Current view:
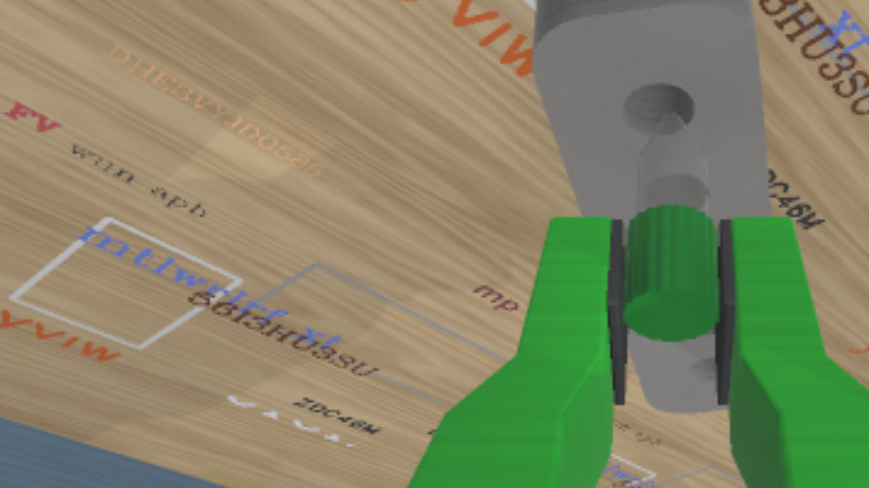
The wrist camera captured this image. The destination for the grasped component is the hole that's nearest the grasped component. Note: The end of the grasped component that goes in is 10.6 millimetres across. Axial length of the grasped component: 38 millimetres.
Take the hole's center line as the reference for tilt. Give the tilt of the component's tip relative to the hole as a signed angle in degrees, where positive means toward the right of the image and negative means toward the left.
+2°

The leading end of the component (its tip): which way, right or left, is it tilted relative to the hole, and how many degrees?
Right, 2°

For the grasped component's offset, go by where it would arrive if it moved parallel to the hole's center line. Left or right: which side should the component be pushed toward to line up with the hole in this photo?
left

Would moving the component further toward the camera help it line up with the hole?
No

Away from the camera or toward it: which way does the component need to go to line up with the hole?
away

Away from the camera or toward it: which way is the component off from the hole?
toward
